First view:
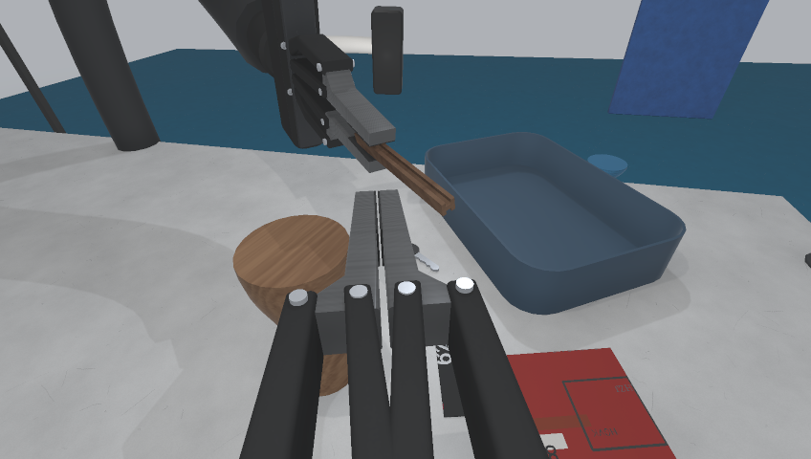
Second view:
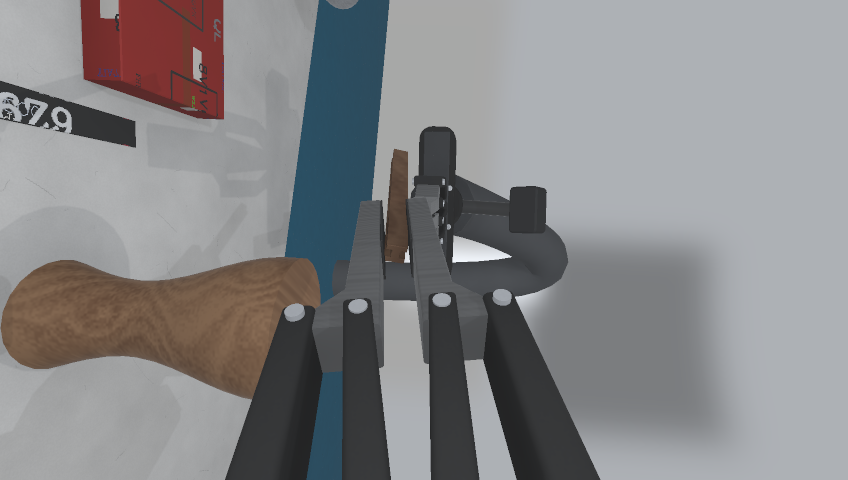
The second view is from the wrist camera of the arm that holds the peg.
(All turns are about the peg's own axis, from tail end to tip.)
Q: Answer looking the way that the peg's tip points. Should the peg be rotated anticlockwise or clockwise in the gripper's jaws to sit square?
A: anticlockwise
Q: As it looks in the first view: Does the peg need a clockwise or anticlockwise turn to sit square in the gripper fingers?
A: clockwise
